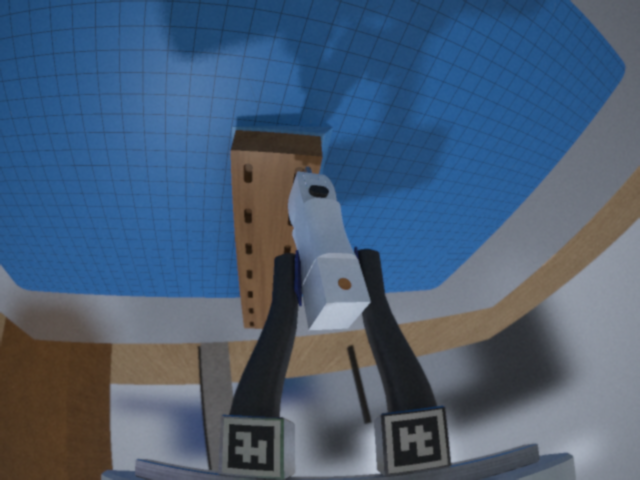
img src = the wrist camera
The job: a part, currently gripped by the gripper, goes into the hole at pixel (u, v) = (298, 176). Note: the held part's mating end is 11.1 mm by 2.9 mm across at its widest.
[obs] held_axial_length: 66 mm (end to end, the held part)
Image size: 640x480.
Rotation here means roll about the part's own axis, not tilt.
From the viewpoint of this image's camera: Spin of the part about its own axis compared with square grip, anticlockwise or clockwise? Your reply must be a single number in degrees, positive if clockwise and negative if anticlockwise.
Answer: 22
